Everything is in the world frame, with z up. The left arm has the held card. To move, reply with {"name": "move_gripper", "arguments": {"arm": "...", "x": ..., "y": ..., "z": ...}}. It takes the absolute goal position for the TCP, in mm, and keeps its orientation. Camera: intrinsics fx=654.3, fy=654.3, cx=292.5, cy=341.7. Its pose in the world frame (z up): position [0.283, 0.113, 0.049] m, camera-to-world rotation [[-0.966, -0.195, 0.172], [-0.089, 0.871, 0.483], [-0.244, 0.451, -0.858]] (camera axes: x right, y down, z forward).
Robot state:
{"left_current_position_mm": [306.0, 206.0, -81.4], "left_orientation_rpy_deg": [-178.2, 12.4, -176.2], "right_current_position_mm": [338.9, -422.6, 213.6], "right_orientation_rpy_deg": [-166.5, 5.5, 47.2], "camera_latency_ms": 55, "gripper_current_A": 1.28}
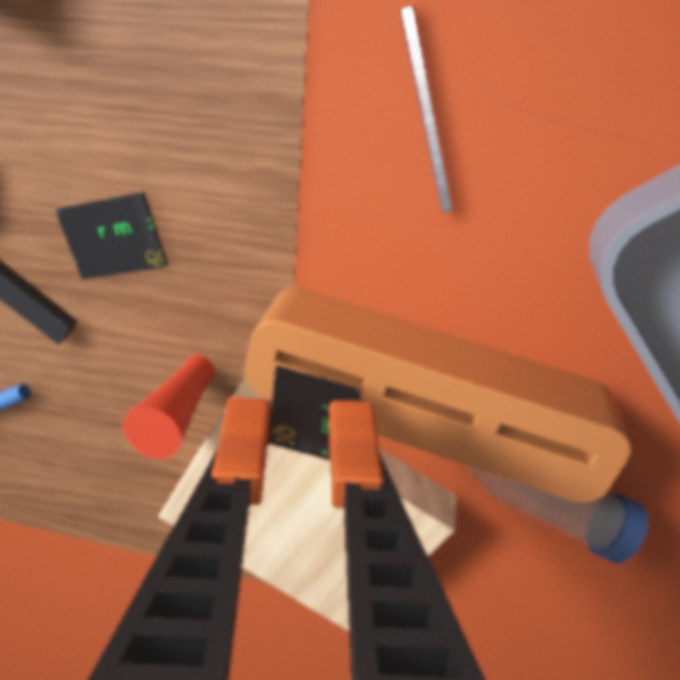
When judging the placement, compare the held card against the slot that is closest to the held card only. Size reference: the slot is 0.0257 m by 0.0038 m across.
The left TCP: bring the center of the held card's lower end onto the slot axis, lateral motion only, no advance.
{"name": "move_gripper", "arguments": {"arm": "left", "x": 306.5, "y": 206.0, "z": -81.4}}

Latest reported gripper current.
1.28 A

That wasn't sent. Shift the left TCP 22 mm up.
{"name": "move_gripper", "arguments": {"arm": "left", "x": 306.0, "y": 206.0, "z": -59.4}}
